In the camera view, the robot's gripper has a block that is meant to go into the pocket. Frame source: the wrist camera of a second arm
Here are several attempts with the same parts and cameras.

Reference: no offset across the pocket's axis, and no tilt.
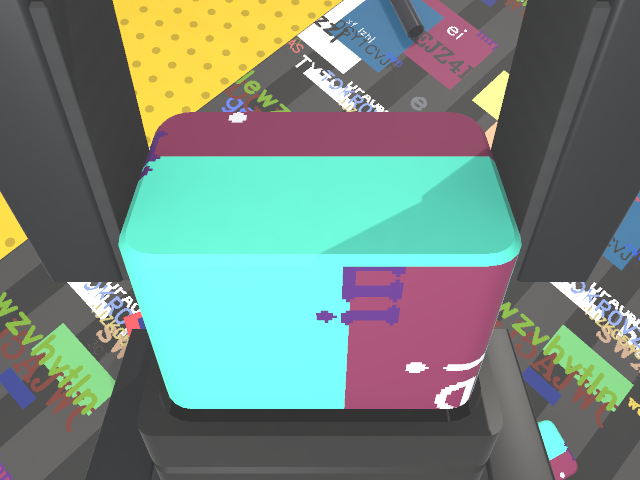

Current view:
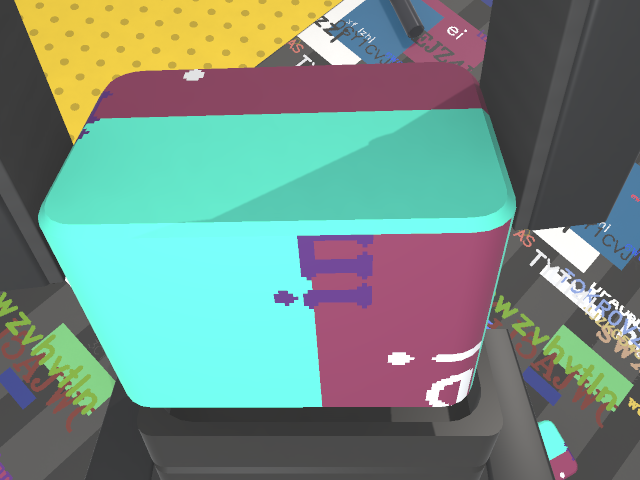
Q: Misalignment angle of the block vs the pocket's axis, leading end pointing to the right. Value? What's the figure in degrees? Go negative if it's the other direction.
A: 3

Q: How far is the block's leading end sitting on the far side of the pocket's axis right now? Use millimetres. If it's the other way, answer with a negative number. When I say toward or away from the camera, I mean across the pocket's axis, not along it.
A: -4

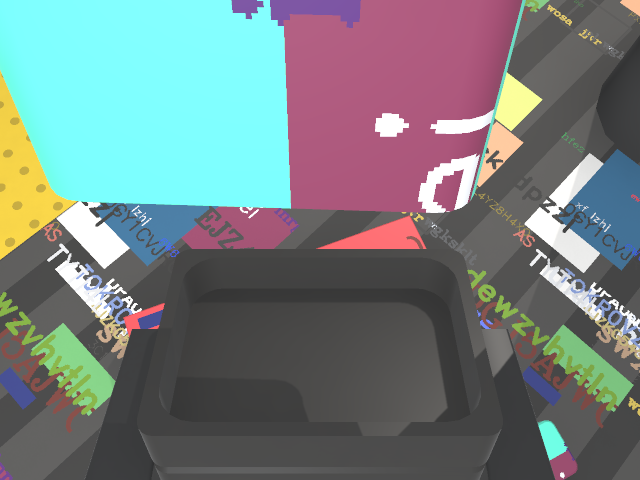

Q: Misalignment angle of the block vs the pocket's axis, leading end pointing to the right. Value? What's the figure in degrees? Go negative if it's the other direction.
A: 0

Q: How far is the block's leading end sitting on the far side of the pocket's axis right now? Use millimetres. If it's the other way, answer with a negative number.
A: 2

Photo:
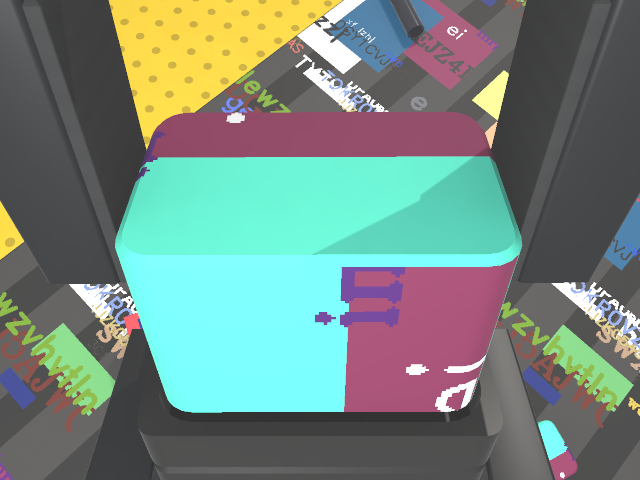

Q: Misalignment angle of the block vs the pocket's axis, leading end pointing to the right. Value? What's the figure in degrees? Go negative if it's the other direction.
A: 0

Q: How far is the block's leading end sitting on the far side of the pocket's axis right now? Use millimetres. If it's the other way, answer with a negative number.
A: -1

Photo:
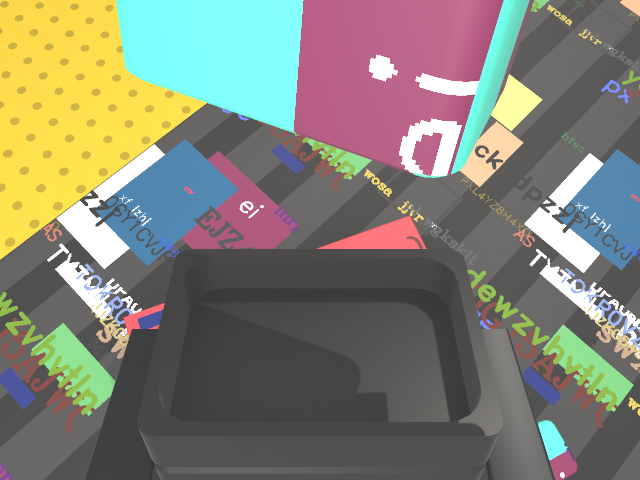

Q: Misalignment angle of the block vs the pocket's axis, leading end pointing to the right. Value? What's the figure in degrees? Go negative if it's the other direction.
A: -5

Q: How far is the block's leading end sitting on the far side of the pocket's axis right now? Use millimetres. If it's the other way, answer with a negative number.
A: 11

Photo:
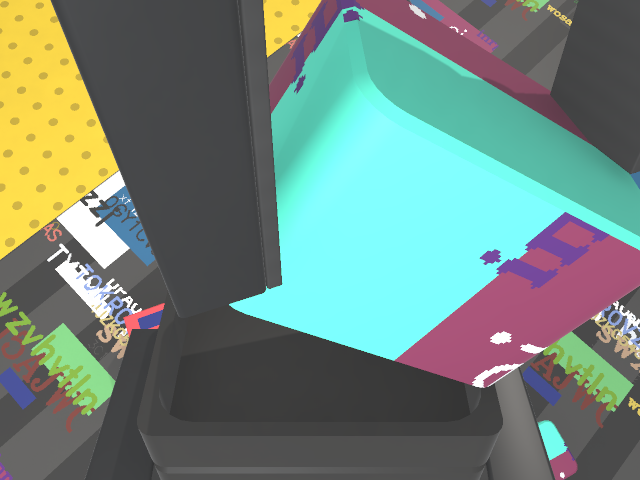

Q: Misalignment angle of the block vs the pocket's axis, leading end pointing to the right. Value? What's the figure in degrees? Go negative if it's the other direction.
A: -32

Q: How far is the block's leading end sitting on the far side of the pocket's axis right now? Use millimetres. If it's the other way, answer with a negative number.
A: 1

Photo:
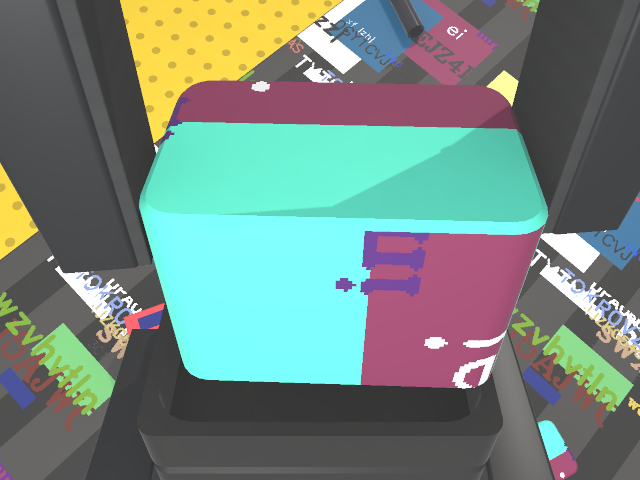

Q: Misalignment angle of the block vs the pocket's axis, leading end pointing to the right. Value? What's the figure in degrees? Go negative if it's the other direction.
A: 0

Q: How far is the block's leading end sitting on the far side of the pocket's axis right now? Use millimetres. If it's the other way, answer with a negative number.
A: 2
